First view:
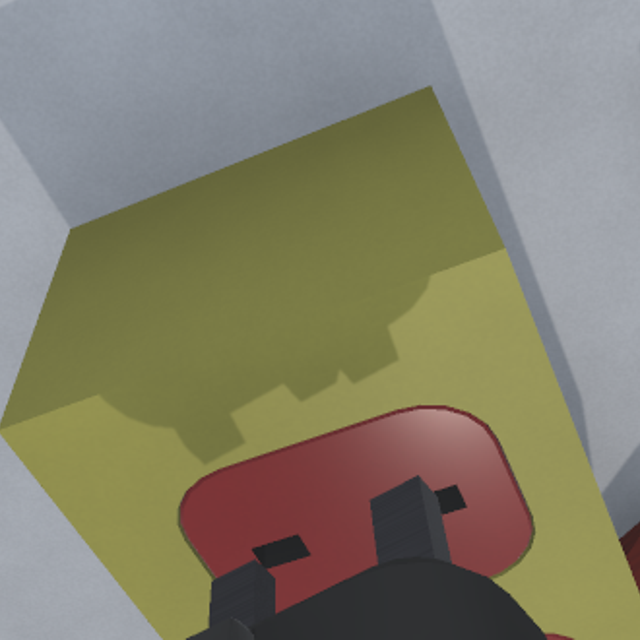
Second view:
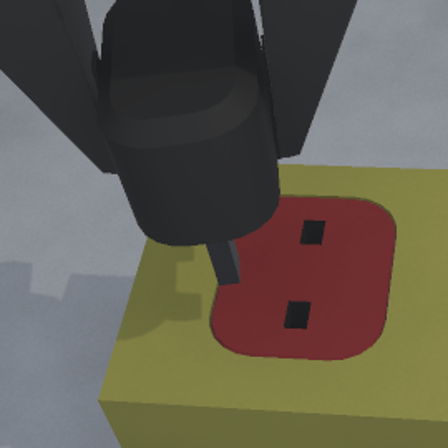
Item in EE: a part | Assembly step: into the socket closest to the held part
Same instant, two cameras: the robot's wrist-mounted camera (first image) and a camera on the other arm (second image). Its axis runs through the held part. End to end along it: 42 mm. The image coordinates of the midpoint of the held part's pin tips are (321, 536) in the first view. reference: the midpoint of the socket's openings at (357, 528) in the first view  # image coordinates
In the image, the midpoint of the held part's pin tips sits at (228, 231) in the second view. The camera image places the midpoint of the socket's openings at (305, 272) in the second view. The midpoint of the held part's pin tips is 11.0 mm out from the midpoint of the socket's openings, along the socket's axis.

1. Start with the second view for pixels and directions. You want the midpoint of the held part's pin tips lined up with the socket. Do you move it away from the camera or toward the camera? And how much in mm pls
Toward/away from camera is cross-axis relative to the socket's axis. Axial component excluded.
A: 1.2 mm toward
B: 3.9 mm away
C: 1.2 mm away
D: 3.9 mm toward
D

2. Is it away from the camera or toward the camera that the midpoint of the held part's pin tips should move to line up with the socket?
toward

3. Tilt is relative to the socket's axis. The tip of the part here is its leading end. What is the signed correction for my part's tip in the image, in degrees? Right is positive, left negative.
-2°

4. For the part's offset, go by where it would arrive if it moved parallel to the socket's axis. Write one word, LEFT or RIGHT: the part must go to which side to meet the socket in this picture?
RIGHT

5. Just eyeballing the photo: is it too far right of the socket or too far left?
It's too far left.

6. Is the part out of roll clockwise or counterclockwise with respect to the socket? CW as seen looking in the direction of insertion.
counterclockwise

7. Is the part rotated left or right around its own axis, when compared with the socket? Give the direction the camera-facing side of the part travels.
right

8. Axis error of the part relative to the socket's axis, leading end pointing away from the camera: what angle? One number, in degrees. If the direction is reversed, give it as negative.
-1

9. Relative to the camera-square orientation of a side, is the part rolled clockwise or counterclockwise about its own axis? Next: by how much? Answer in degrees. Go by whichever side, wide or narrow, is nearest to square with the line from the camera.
clockwise, 10°
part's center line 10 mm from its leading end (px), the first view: (326, 619)
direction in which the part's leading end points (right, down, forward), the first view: [0.01, -0.40, 0.92]
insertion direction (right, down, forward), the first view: [-0.01, -0.43, 0.90]
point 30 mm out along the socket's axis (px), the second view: (287, 156)
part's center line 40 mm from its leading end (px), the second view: (175, 51)
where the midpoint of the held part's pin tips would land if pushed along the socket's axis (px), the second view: (237, 270)
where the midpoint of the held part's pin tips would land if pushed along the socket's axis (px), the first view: (315, 459)

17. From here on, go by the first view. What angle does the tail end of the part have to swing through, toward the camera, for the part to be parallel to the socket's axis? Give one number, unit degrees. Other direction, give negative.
-2

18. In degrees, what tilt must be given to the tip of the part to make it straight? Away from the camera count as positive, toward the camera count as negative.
-2°
